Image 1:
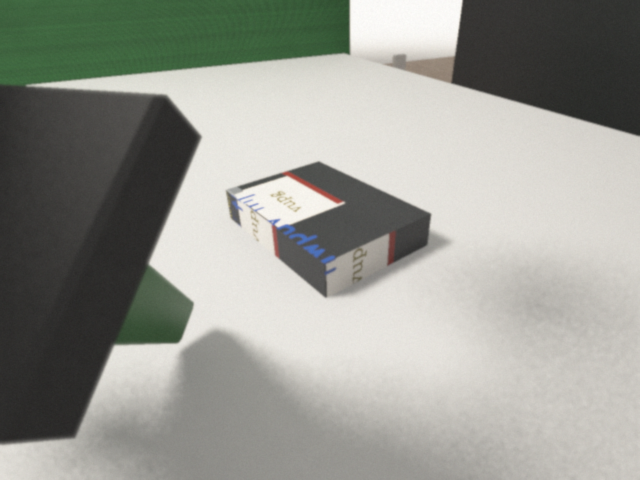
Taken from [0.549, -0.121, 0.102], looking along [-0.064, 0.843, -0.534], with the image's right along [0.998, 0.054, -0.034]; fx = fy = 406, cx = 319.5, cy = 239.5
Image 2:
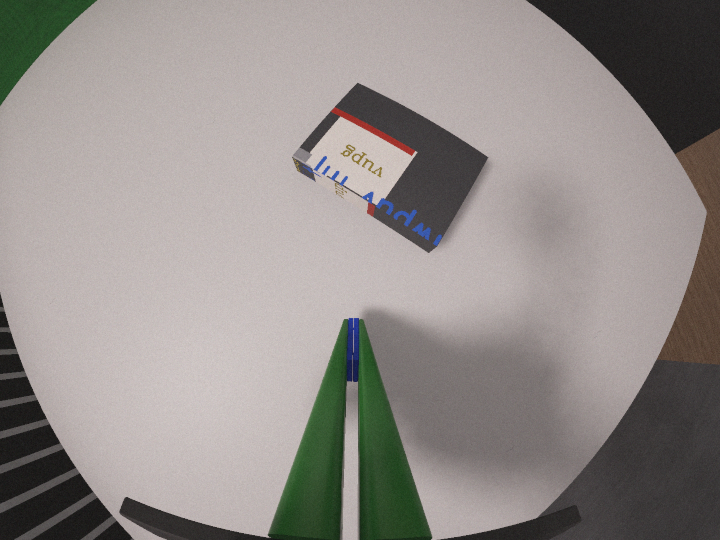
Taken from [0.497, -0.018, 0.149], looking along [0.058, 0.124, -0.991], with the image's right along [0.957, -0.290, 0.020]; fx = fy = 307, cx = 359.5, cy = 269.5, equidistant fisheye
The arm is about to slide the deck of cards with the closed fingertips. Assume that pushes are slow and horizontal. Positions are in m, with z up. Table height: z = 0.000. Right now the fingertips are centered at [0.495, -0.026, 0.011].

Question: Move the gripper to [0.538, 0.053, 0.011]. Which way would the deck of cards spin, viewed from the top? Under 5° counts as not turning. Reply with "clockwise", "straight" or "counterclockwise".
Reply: straight

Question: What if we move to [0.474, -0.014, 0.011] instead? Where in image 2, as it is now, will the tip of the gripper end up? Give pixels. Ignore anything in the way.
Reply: [301, 316]
